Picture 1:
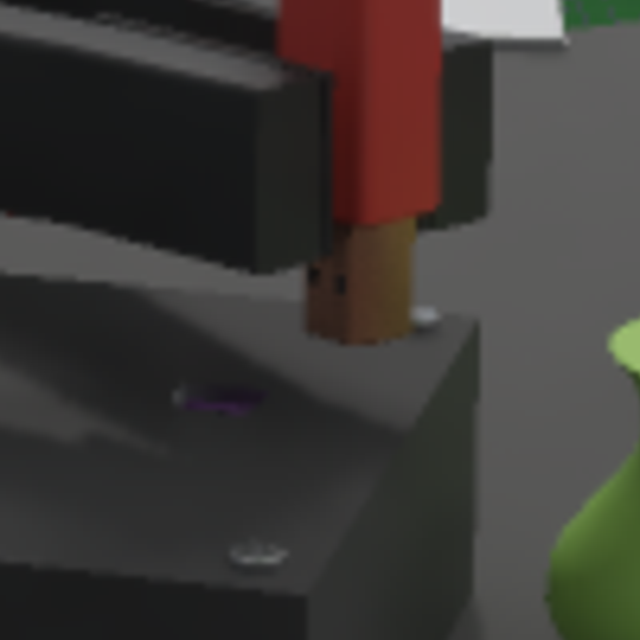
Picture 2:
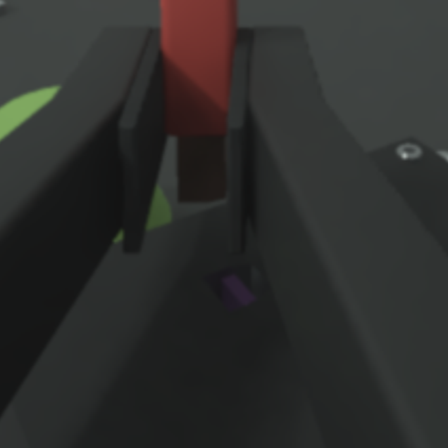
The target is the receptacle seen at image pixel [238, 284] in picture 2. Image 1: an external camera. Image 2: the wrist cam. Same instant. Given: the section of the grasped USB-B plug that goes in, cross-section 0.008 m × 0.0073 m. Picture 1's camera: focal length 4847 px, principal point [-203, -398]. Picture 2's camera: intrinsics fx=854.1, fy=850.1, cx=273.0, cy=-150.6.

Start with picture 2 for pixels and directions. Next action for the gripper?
Turn the grasped USB-B plug 32° anticlockwise, as seen from its upper end. Move the grasped USB-B plug 5 mm to the right and 12 mm toward the viewer. Then push it straight in.
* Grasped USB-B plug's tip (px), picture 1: [353, 333]
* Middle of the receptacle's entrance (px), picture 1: [218, 398]
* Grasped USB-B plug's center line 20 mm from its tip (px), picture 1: [357, 123]
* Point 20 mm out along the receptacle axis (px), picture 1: [221, 191]
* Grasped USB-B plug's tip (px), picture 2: [203, 189]
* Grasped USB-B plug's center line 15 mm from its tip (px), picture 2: [202, 100]
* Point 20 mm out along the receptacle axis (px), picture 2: [237, 158]
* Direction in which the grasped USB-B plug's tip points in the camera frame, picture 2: [0.00, 0.98, 0.18]
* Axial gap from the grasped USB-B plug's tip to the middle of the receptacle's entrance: 8 mm
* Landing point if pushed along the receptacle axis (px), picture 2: [204, 234]
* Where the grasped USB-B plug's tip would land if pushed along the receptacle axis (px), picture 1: [351, 415]
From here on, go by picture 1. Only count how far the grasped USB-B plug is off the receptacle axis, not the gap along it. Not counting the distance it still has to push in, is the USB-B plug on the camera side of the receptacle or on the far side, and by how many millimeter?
On the camera side, 4 mm.
